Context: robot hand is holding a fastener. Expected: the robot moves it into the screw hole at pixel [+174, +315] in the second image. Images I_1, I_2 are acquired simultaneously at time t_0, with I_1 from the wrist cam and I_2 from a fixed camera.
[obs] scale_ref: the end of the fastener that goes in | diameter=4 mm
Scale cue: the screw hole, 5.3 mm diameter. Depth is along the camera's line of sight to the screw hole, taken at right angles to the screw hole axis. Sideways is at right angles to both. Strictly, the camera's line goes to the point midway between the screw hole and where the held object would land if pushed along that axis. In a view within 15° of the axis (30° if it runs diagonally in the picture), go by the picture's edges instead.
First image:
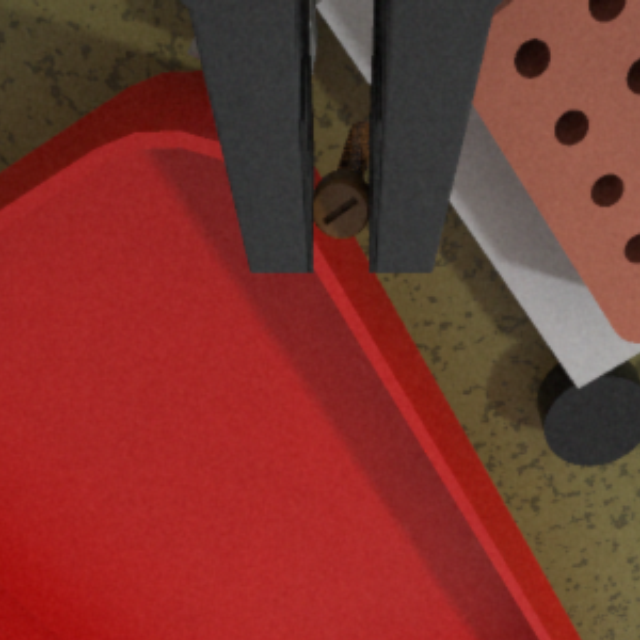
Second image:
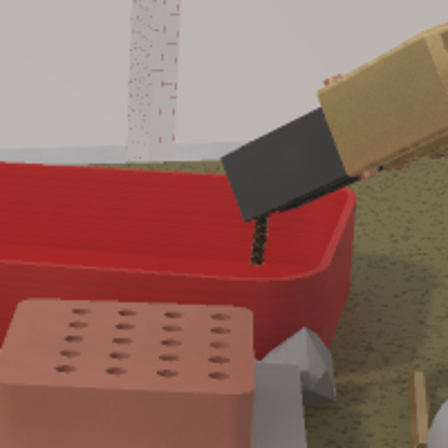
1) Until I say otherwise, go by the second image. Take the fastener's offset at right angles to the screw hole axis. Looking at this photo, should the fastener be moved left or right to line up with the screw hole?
It should be moved left.

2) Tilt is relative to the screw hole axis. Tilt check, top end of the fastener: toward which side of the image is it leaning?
Right

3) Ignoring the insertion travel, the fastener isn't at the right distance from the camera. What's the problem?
It's too far from the camera.

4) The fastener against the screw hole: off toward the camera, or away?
away

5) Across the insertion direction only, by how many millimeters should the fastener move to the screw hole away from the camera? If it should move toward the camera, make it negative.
-25 mm

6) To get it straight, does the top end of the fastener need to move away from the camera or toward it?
Toward

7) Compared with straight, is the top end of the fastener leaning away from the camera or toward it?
Away

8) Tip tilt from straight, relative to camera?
5° toward the camera.
